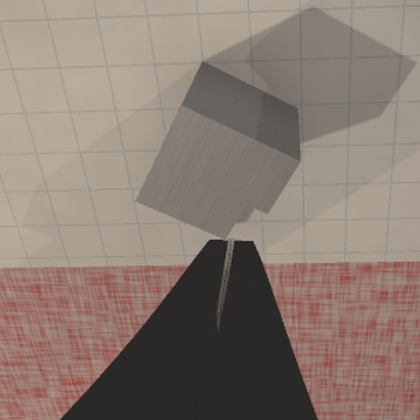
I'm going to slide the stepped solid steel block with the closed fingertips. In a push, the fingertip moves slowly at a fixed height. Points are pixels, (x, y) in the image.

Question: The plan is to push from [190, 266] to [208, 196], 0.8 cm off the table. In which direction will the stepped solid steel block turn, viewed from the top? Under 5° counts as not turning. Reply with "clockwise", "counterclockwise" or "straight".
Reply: straight

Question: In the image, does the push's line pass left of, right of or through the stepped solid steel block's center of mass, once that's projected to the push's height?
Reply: Through it

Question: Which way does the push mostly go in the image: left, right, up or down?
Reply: up
